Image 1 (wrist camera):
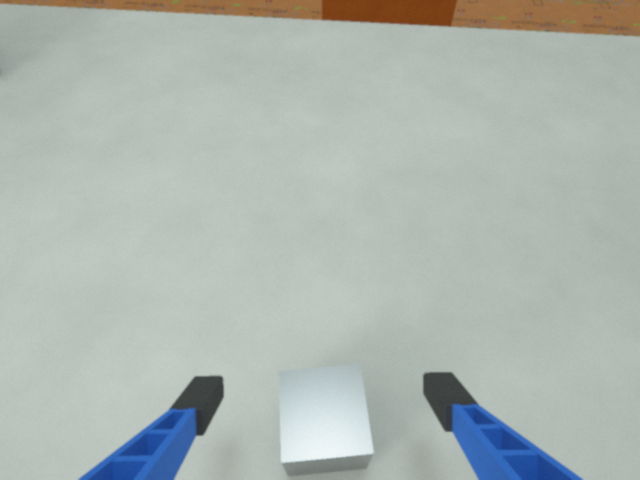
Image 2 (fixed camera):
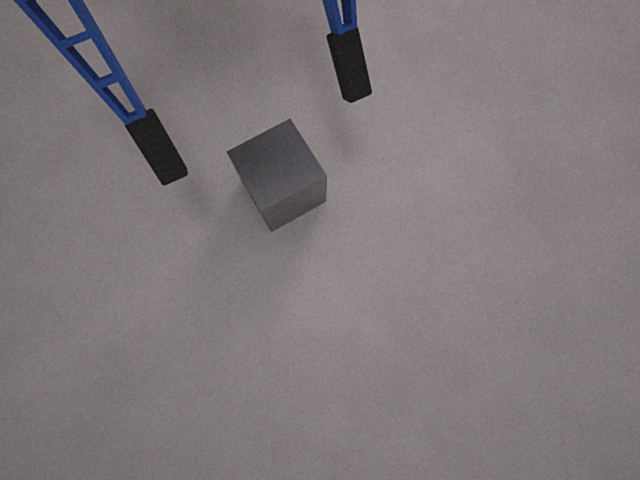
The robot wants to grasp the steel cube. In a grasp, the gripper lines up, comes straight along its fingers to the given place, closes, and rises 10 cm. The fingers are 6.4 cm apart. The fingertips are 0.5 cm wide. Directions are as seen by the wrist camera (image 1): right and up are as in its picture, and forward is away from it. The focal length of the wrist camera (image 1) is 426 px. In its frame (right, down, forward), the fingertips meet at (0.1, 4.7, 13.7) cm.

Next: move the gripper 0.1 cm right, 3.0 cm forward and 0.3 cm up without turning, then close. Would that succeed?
No

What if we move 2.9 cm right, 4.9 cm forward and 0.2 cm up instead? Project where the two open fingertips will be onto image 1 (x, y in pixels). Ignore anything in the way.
(316, 343) and (463, 340)

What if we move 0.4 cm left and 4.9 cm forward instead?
(240, 348) and (386, 346)
